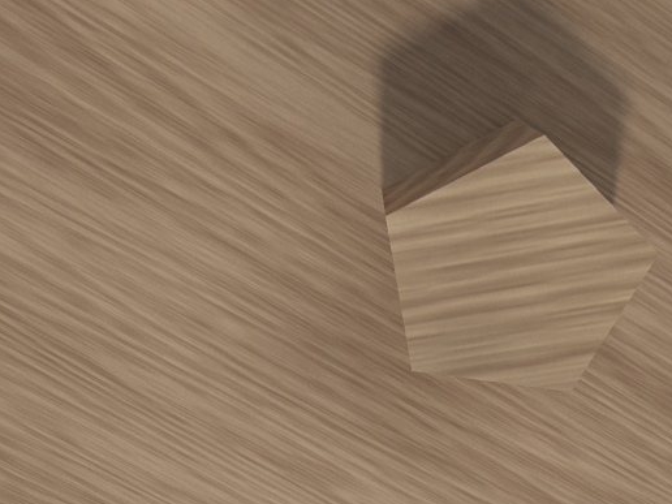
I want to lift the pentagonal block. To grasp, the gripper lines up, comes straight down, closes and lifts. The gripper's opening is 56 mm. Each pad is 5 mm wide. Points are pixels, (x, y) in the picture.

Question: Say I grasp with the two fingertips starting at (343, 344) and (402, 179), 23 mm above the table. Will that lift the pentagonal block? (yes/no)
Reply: no
